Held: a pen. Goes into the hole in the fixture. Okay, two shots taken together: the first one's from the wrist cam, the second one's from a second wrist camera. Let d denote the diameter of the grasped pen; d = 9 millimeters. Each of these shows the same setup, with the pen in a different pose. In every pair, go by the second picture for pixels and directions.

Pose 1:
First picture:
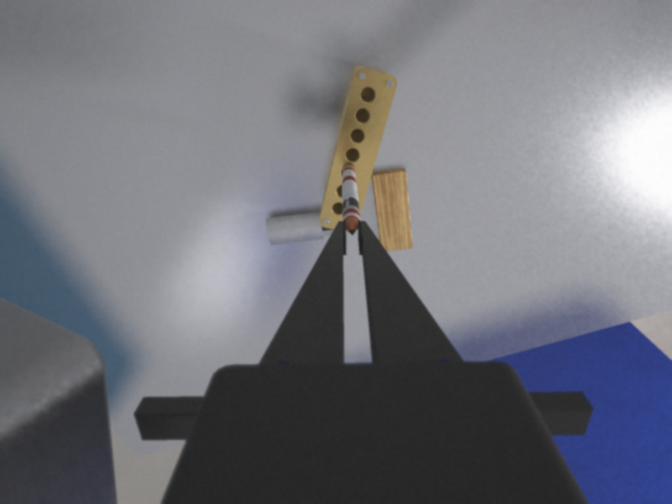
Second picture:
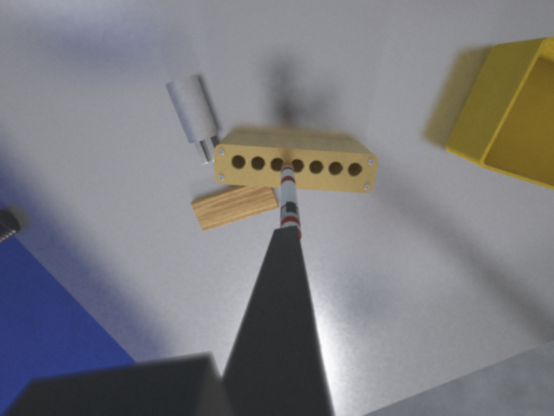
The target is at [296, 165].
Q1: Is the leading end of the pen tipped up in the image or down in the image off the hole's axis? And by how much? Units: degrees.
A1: 0°
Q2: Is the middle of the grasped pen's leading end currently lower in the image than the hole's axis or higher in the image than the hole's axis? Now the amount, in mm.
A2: Higher, 2 mm
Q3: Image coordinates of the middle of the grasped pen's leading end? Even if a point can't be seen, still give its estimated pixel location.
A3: [287, 166]
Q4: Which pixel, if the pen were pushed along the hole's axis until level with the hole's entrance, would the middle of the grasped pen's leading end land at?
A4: [287, 163]

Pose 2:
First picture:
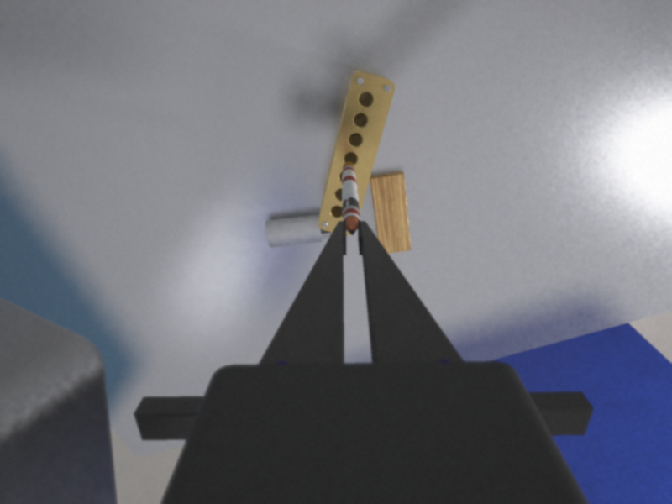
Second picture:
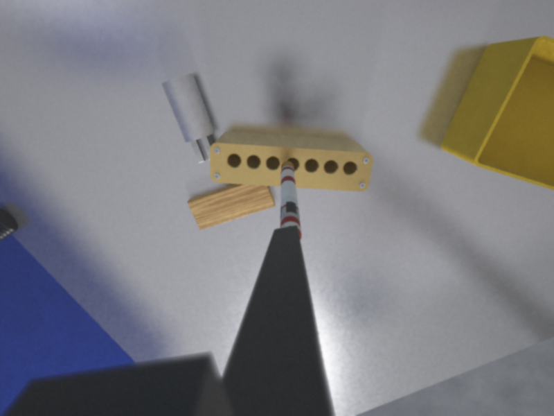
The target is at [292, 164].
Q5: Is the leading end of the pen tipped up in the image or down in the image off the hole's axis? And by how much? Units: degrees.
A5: 0°
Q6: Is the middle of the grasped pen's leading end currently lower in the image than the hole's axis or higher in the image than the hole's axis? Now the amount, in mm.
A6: Higher, 1 mm
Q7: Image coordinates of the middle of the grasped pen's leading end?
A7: [287, 166]
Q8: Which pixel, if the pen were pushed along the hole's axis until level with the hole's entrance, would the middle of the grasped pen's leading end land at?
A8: [287, 163]

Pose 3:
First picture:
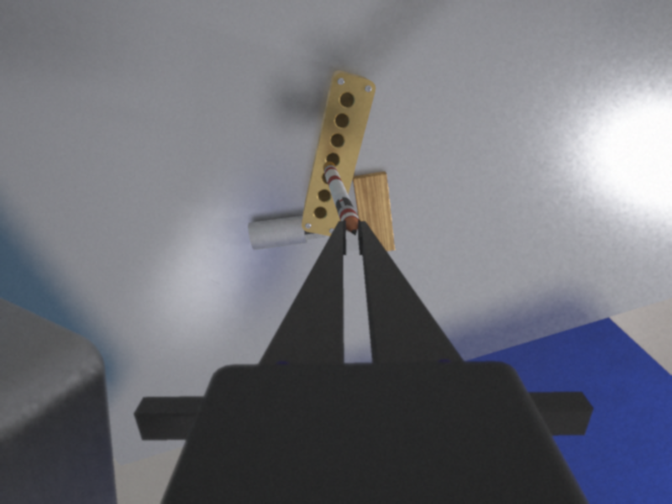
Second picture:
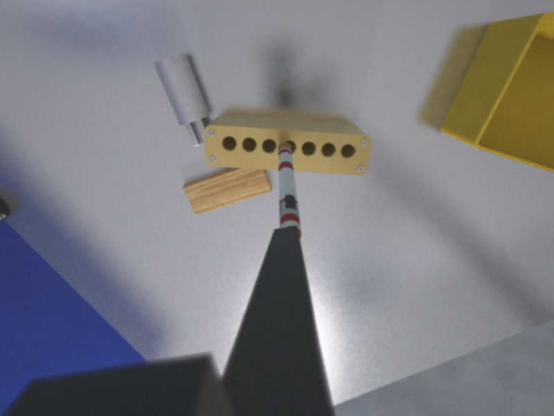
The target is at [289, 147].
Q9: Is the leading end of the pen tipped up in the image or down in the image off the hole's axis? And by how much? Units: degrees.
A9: Up, 5°
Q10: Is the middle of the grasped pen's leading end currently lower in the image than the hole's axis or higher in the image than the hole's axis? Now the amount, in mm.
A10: Higher, 2 mm
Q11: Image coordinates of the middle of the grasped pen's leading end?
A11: [284, 147]
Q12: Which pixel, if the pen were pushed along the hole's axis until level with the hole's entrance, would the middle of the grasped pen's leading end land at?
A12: [284, 144]
